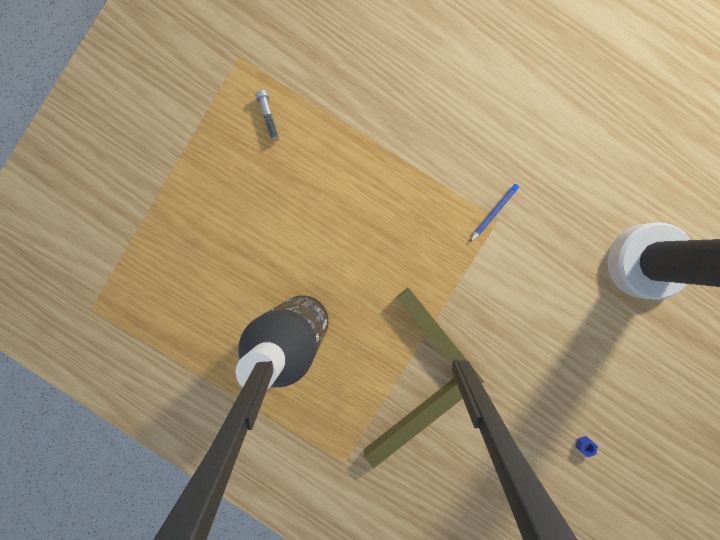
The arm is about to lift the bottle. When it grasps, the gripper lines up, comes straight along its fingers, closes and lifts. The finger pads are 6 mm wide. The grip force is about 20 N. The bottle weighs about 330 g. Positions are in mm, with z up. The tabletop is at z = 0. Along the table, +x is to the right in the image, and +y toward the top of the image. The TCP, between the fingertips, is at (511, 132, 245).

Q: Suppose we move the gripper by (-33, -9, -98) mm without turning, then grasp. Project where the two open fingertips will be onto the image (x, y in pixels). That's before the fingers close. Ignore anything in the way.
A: (265, 334) and (374, 333)

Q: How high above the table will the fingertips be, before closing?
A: 146 mm

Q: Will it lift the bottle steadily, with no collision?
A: No.
